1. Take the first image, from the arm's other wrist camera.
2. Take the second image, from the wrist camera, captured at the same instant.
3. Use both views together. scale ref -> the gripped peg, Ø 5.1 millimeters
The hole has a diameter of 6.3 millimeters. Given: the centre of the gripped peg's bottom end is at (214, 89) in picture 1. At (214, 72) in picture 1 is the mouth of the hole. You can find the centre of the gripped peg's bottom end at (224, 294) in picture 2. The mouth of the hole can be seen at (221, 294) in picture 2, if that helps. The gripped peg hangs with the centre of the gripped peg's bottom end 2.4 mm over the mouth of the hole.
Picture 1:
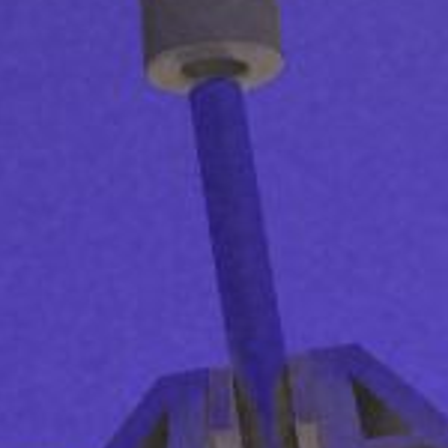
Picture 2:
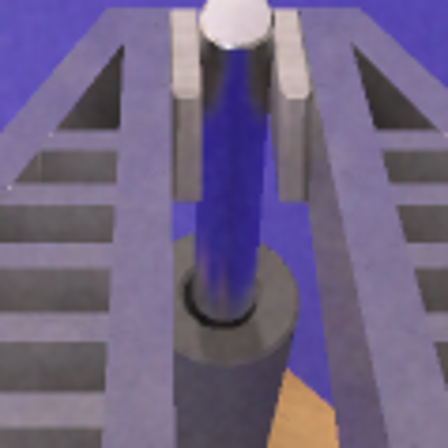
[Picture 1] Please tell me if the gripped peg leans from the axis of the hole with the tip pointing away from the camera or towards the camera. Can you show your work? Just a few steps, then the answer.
If it were straight, the gripped peg would be seen about 69° from end-on
It's seen about 64° from end-on
Its tail end leans 69 - 64 = 5° towards the camera, so its tip points away from the camera
So: Away

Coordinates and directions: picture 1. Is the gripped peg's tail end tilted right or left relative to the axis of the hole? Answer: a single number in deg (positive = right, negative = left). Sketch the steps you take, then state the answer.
Tip at (214, 89)
30 mm back along its center line: (262, 389)
If it were straight, that would be at (237, 400)
The difference has a component of 26.2 px right
At about 11.05 px/mm, that's 26.2 / 11.05 = 2.4 mm
Its tail end leans asin(2.4 / 30) = 5° that way, so its tip points left
So: 5

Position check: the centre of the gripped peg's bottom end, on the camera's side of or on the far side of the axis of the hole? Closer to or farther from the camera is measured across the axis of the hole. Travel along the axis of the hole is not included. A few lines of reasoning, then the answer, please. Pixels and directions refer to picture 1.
Picture 1: tip at (214, 89), hole at (214, 72)
Picture 2: tip at (224, 294), hole at (221, 294)
Let g be the gap along the axis, d the offset away from picture 1's camera, and s the offset to the right in picture 1
s ≈ -0.1 mm
In picture 1 it looks 1.6 mm out along the axis: 0.93 g + 0.36 d = 1.6
In picture 2 it looks 0.0 mm out along the axis: 0.56 g + 0.82 d - 0.09 s = 0.0
Solving: g = 2.3 mm, d = -1.6 mm
So: Camera's side

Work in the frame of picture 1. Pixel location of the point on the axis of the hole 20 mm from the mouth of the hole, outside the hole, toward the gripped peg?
(228, 273)

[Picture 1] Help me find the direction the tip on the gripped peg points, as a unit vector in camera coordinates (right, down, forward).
[-0.14, -0.95, 0.29]

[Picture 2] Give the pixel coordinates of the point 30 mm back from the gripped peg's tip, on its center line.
(233, 95)

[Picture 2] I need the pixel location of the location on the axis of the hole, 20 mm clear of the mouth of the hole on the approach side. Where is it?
(248, 149)

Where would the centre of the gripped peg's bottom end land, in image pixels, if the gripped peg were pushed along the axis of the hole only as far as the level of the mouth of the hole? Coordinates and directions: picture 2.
(221, 310)

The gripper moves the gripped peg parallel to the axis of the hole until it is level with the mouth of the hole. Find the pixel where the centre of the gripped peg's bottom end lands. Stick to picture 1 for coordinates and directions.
(213, 66)

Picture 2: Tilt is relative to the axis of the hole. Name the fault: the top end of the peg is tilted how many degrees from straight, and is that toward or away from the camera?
6 degrees toward the camera

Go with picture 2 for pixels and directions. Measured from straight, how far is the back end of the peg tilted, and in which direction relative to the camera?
6°, toward the camera
